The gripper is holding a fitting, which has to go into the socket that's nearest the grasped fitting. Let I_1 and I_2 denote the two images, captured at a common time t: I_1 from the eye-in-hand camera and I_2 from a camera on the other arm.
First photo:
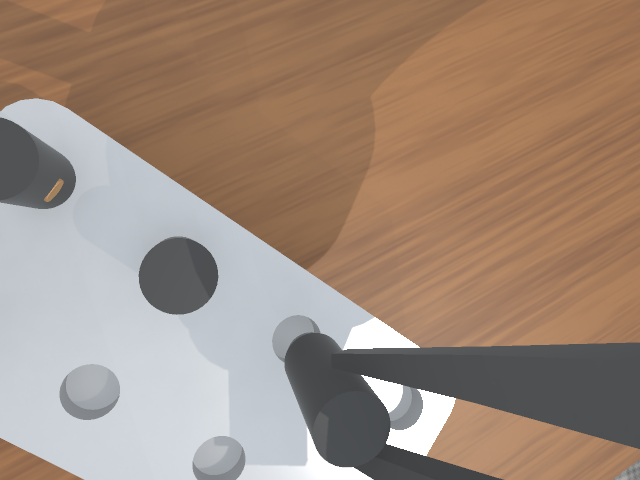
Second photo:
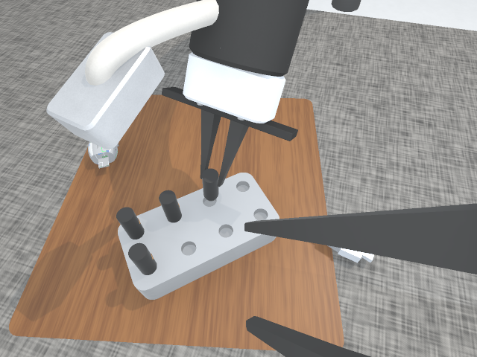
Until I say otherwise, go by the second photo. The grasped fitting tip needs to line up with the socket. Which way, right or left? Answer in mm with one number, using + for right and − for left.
-1.9
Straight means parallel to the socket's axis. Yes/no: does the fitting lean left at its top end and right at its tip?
no
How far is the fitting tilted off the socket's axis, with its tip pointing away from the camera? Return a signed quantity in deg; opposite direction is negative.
7
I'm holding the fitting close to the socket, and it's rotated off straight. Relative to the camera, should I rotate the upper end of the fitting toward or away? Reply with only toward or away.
away
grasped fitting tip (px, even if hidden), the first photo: [307, 351]
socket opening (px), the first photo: [297, 340]
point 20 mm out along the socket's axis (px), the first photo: [317, 358]
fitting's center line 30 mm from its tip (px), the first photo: [337, 404]
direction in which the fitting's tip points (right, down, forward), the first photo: [-0.21, -0.13, 0.97]
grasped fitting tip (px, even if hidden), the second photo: [211, 196]
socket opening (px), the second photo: [209, 200]
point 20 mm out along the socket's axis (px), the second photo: [207, 189]
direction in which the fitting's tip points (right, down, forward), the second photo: [-0.06, 0.49, 0.87]
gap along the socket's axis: 6.3 mm
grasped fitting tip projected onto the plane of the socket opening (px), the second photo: [211, 200]
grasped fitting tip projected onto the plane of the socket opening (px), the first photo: [301, 345]
